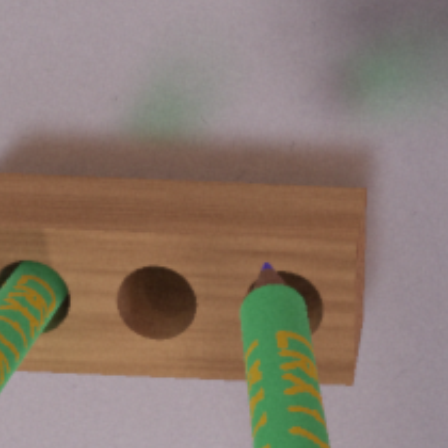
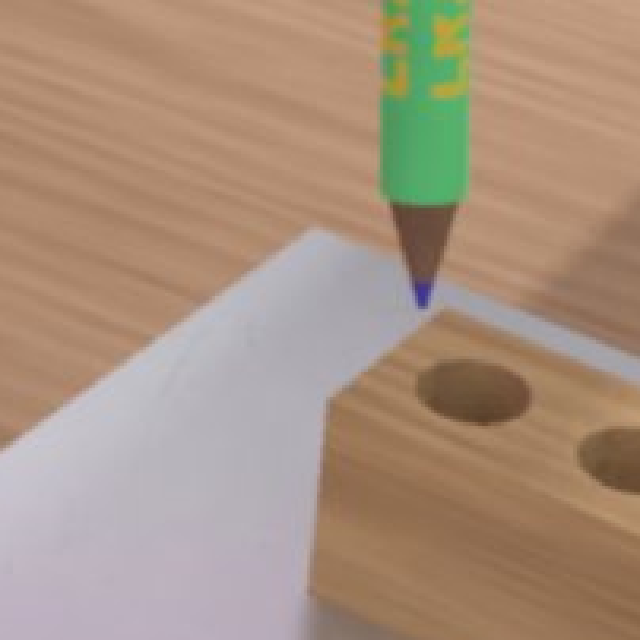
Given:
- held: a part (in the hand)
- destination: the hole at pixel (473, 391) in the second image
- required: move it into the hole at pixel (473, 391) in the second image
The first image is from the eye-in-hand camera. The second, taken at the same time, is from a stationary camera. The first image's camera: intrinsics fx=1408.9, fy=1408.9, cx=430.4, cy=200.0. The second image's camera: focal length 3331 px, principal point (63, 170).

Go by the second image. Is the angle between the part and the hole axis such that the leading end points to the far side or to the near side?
near side
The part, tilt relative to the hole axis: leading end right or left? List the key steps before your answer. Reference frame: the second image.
Leading end at (422, 307)
20 mm back along its center line: (424, 130)
If it were straight, that would be at (440, 148)
The difference has a component of 18.7 px left
At about 9.44 px/mm, that's 18.7 / 9.44 = 2.0 mm
Its tail end leans asin(2.0 / 20) = 6° that way, so its leading end points right
Answer: right
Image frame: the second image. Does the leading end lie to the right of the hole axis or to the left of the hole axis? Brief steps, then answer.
Leading end at (422, 307), hole at (473, 391)
Gap along the axis ≈ 19.2 mm
Pushed straight in, it lands at (405, 451)
Its miss has a component of 60.4 px left
Scale that way ≈ 8.89 px/mm
Offset = 60.4 / 8.89 = 6.8 mm
Answer: left
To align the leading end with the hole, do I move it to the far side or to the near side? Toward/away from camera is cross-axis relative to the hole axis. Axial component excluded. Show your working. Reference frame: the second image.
The second image: leading end at (422, 307), hole at (473, 391)
The first image: leading end at (266, 265), hole at (283, 308)
Let g be the gap along the axis, d the offset away from the second image's camera, and s the offset to the right in the second image
s ≈ -6.8 mm
In the second image it looks 8.4 mm out along the axis: 0.84 g + 0.55 d + 0.01 s = 8.4
In the first image it looks -4.3 mm across the axis (right is positive): 0.67 d - 0.74 s = -4.3
Solving: g = 19.2 mm, d = -13.9 mm
Answer: far side
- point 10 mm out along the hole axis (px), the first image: (275, 333)
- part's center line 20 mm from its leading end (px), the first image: (276, 339)
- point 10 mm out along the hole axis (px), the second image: (482, 318)
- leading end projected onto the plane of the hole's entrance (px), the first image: (281, 221)
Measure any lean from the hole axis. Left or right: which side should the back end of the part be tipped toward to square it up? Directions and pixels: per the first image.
Left
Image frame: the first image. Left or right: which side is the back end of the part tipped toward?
Right
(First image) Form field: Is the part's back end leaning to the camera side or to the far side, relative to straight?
The back end leans 6° to the far side.
